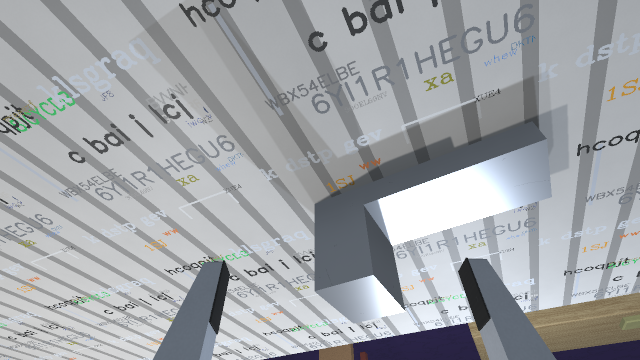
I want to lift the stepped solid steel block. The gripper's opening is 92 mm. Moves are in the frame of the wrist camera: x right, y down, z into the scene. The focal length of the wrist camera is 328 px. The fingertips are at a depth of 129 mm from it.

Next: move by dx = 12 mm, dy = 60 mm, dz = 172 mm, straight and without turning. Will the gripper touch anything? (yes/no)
no

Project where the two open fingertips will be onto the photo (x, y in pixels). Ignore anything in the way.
[294, 282] and [394, 281]

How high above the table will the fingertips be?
14 mm
